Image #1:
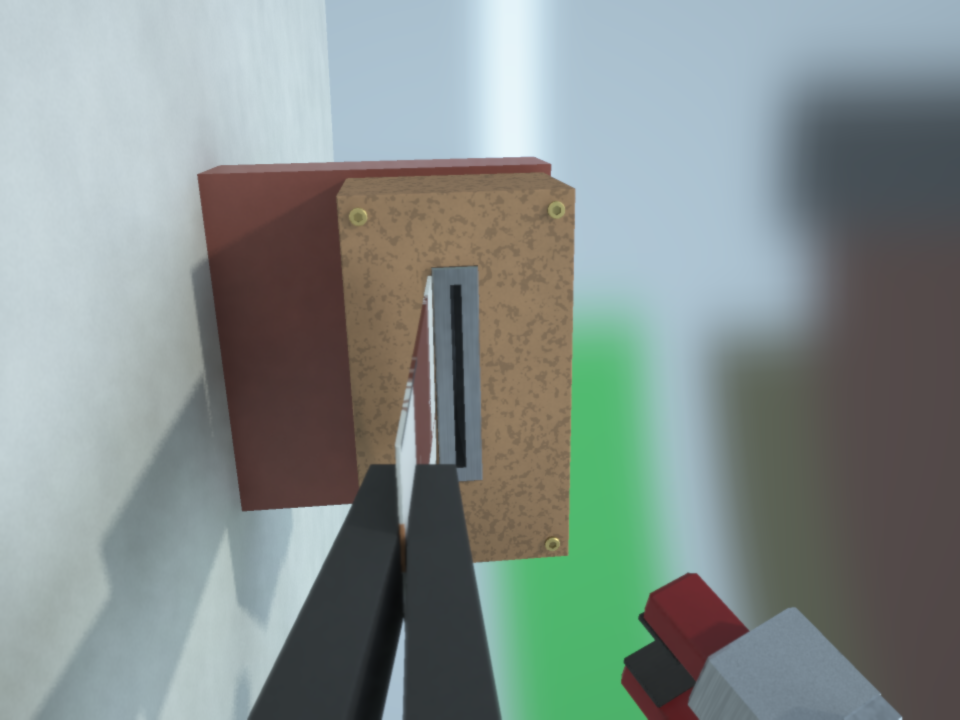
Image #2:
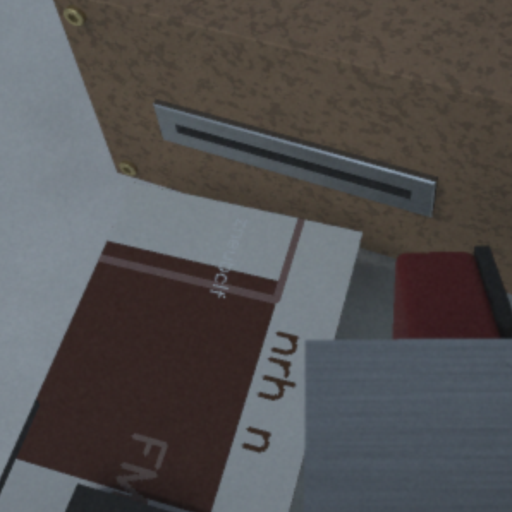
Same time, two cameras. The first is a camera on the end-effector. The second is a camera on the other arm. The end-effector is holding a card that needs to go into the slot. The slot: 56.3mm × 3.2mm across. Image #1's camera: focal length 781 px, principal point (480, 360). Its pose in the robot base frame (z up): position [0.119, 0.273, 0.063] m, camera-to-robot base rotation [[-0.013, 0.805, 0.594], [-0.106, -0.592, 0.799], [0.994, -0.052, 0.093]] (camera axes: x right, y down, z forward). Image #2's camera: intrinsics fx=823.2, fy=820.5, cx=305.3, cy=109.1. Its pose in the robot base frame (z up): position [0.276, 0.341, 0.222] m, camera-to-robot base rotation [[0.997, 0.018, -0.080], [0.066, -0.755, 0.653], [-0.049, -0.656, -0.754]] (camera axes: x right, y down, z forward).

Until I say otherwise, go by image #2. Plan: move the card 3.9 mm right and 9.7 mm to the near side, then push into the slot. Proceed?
Not yet. Swing the card's rear end 7 degrees left and 4 degrees to the near side, pivoting on its tip. Then make that move, and slide it straight in.
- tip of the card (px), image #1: (432, 370)
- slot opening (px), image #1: (458, 379)
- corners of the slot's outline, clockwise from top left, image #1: (449, 284), (461, 284), (466, 467), (455, 468)
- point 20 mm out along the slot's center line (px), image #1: (464, 405)
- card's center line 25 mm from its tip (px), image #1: (426, 413)
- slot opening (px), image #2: (288, 160)
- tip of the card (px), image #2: (244, 206)
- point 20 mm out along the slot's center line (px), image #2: (251, 232)
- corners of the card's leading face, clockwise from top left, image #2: (138, 183), (356, 230), (356, 232), (139, 185)
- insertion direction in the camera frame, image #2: [0.37, -0.71, 0.60]
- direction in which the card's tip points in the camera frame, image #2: [0.27, -0.80, 0.54]
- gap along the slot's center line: 10.1 mm
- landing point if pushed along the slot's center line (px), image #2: (262, 172)
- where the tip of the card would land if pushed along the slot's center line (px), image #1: (430, 358)
